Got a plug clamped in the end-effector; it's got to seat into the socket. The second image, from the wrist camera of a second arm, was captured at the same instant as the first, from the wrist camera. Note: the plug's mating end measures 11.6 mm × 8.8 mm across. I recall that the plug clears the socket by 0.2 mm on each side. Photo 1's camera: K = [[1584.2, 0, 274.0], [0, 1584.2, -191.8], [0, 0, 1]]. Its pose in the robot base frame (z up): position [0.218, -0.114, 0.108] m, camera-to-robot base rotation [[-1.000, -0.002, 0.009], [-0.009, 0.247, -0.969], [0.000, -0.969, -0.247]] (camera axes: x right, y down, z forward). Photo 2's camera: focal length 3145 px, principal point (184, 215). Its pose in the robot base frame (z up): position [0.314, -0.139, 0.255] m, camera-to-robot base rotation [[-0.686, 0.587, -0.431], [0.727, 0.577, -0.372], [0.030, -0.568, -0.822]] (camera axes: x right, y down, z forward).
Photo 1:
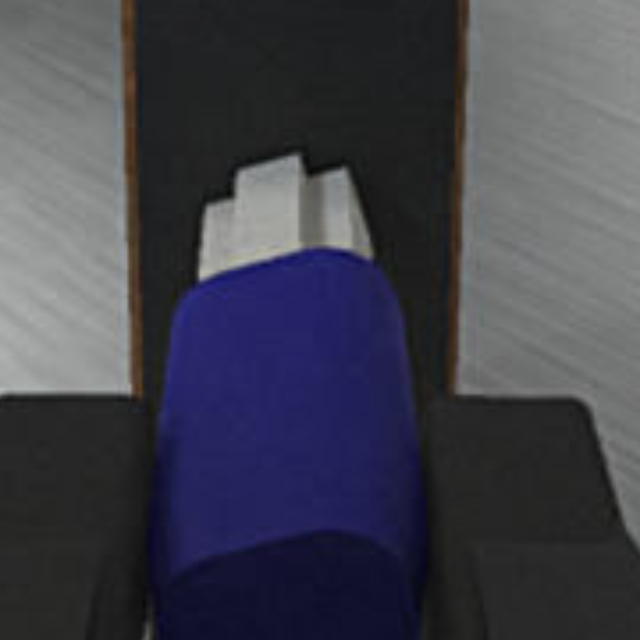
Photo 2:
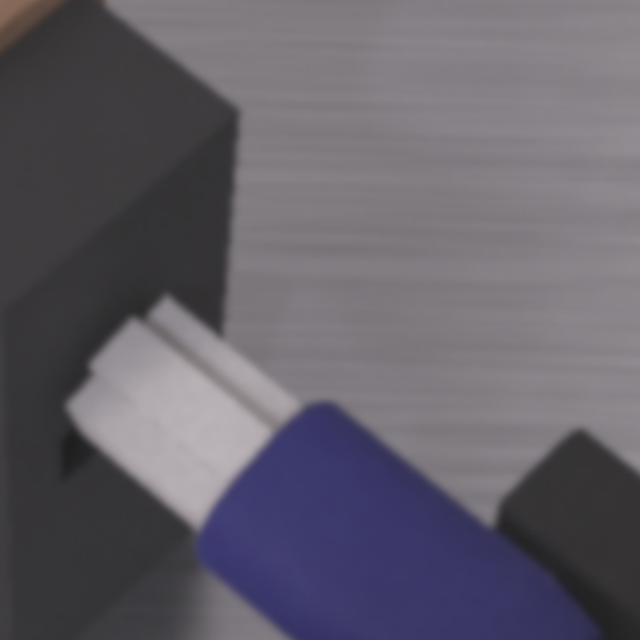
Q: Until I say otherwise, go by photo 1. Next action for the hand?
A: Roll the plug 17 deg clockwise, as seen from its back end. Move the plug 8.6 mm to the far side. Then push it straight in.

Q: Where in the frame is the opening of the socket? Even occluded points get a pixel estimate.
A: (285, 312)

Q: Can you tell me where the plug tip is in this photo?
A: (288, 221)

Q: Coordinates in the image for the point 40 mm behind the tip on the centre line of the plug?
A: (287, 584)

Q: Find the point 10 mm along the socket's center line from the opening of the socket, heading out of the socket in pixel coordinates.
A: (285, 386)

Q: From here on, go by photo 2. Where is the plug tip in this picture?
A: (122, 363)

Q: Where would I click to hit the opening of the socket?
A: (112, 415)

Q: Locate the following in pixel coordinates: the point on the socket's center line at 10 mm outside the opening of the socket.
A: (203, 491)

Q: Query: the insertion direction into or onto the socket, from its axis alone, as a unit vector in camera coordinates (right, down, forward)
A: [-0.73, -0.58, 0.37]

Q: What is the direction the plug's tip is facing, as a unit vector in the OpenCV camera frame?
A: [-0.73, -0.58, 0.37]

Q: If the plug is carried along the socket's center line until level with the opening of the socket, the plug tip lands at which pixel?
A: (115, 357)

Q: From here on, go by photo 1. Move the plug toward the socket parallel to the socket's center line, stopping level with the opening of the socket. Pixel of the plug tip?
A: (288, 217)

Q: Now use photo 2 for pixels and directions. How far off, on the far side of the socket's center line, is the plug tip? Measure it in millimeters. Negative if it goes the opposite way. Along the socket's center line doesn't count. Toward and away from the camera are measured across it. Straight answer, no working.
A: -7.8

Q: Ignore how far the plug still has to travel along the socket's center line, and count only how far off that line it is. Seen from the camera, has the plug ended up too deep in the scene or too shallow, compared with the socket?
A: Too shallow
